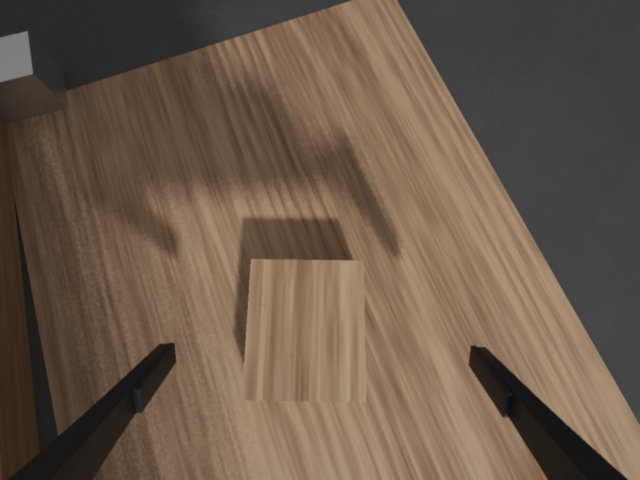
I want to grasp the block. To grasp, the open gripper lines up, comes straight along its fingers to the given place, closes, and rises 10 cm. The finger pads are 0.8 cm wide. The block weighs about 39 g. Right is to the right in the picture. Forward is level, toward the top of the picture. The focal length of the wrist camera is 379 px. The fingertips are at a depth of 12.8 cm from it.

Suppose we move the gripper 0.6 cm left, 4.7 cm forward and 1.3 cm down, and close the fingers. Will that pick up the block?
No

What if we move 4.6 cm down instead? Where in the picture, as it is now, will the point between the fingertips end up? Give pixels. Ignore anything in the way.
(322, 352)

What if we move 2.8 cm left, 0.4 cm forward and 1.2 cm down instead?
(247, 340)

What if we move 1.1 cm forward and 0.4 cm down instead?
(322, 322)

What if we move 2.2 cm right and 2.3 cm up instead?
(399, 354)
